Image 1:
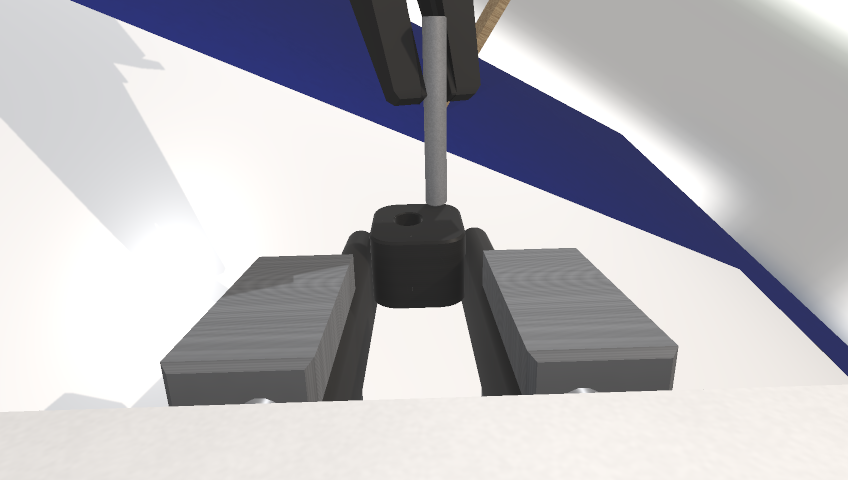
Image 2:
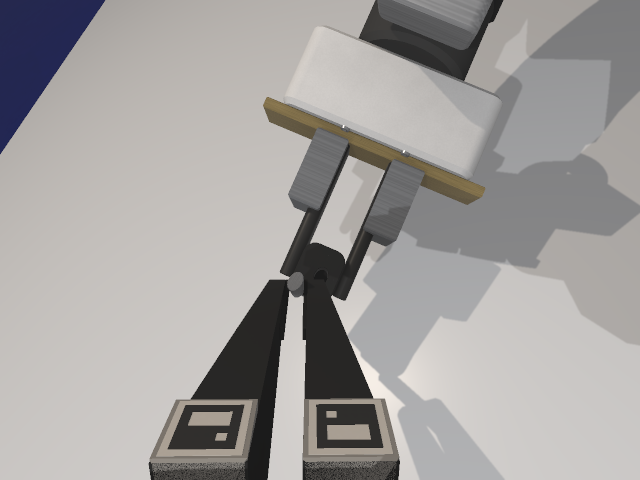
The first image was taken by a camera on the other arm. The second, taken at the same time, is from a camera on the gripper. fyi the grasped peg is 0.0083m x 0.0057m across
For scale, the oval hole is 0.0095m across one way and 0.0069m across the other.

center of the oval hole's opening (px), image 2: [321, 276]
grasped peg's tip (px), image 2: [298, 289]
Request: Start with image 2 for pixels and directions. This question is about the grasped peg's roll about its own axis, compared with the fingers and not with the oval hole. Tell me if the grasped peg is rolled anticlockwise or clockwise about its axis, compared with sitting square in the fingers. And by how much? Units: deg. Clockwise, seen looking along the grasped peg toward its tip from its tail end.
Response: 31 degrees clockwise
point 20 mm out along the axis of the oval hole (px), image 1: [405, 139]
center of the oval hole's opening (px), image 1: [408, 218]
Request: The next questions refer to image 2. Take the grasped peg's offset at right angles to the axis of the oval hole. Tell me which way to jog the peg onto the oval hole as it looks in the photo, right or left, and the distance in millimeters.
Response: Right, 11 millimeters
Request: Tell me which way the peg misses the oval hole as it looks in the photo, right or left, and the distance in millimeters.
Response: Left, 11 millimeters
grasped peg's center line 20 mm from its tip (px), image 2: [297, 286]
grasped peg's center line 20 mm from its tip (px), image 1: [435, 127]
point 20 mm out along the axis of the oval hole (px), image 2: [321, 271]
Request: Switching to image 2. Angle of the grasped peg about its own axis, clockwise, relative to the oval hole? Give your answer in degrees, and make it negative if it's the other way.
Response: 8
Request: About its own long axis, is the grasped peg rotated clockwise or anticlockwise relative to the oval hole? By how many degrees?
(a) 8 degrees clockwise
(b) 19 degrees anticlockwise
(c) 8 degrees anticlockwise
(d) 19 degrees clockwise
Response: a
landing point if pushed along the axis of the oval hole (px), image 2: [298, 290]
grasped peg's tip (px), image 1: [436, 201]
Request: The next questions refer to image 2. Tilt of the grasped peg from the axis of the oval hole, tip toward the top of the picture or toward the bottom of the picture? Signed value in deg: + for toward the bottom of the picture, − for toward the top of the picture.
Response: 0
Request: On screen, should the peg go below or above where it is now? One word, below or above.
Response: above
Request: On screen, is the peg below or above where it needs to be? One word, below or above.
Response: below
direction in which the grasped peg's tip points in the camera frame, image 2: [-0.02, 0.17, 0.99]
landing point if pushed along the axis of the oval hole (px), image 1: [436, 204]
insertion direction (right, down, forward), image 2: [-0.02, 0.17, 0.99]
